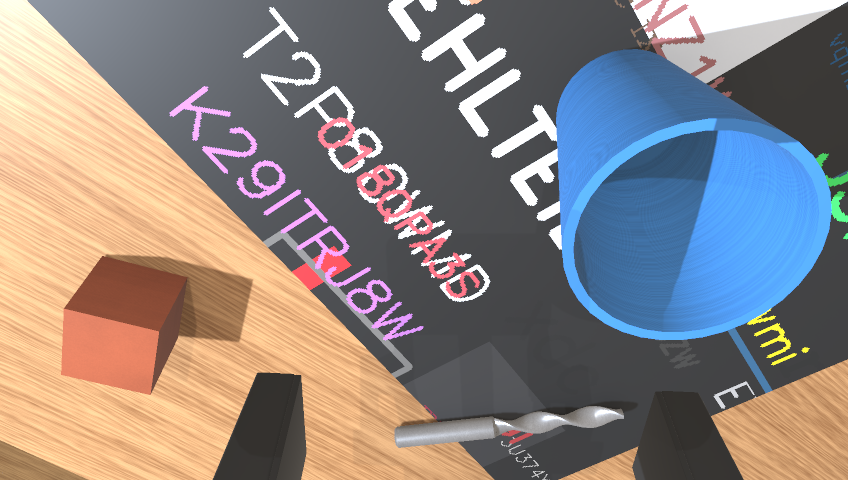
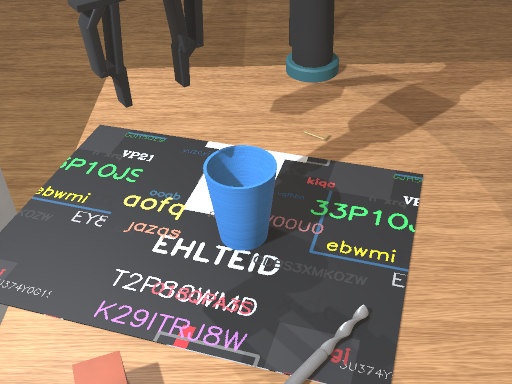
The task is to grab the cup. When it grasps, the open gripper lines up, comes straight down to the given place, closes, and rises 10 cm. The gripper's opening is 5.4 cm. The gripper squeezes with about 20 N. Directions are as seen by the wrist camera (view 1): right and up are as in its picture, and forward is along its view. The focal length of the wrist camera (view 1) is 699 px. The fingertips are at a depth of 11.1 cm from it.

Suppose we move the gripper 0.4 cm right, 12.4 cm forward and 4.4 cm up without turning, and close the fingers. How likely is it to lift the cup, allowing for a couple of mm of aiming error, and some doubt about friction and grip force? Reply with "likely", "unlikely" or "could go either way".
unlikely
